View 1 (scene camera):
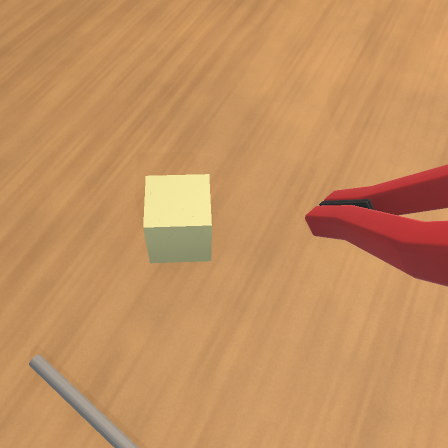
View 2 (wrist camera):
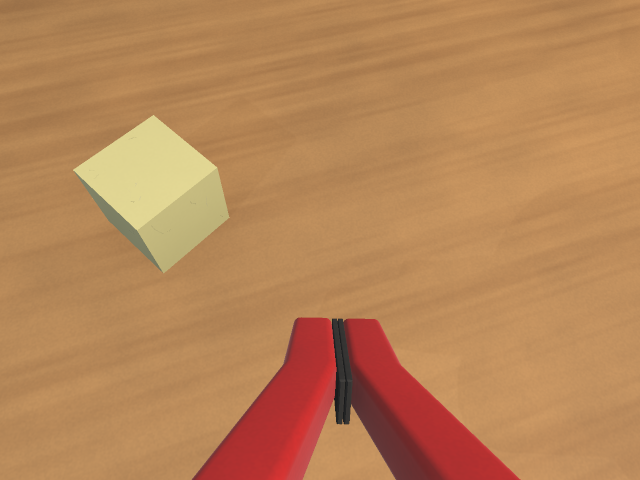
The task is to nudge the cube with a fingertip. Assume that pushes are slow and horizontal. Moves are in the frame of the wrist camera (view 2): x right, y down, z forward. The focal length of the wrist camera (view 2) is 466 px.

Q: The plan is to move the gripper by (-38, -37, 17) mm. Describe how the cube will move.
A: It slides, and turns counterclockwise by about 25° (seen from above).
